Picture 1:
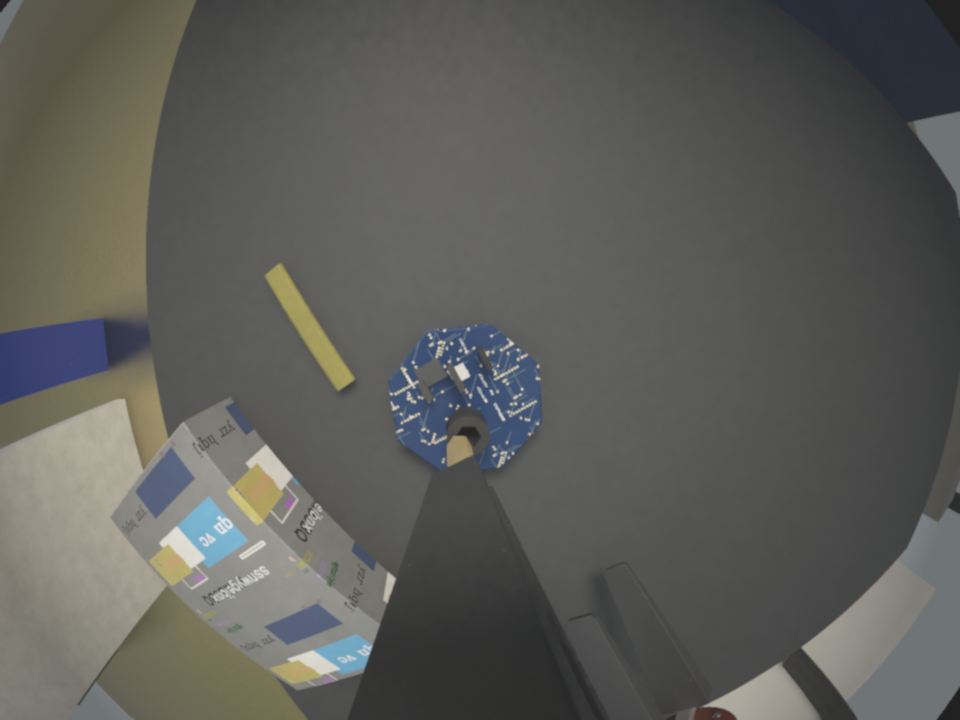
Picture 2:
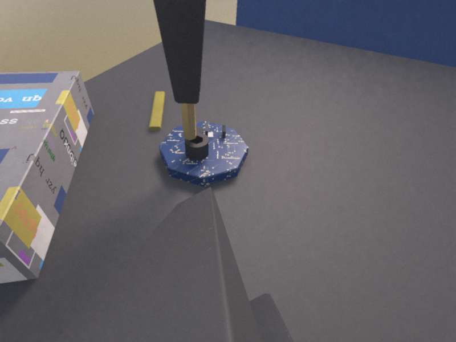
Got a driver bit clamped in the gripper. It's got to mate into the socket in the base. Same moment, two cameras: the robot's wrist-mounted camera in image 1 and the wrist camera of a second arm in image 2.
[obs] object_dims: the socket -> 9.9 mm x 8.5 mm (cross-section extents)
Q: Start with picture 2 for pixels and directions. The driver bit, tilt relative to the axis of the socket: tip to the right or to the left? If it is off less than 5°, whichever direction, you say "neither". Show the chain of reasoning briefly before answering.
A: Tip at [190, 136]
20 mm back along its center line: [188, 111]
If it were straight, that would be at [188, 111]
The difference has a component of 0.1 px to the left
At about 1.6 px/mm, that's 0.1 / 1.6 = 0.1 mm
Its tail end leans asin(0.1 / 20) = 0° that way
=> neither
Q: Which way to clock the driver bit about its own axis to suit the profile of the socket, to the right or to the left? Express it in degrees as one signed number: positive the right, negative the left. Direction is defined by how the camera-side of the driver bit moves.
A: +1
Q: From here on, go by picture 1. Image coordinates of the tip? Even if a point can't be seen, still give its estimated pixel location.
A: [459, 445]
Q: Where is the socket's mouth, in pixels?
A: [468, 436]
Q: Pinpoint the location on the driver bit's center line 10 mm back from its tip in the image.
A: [460, 456]
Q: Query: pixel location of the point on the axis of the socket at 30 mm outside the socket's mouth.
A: [475, 472]
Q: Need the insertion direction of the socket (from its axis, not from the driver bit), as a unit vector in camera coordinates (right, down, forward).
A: [-0.07, -0.18, 0.98]
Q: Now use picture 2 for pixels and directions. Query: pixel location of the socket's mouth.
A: [196, 139]
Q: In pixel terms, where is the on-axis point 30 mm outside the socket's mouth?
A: [195, 101]
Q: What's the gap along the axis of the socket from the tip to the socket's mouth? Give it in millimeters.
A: 2.8 mm
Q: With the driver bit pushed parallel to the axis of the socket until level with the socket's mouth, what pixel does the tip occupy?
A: [190, 139]
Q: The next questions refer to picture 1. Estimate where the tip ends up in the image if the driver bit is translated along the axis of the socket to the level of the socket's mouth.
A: [458, 442]
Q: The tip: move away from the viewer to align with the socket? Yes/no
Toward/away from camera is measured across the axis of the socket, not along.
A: no
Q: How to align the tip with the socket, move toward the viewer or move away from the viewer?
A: toward
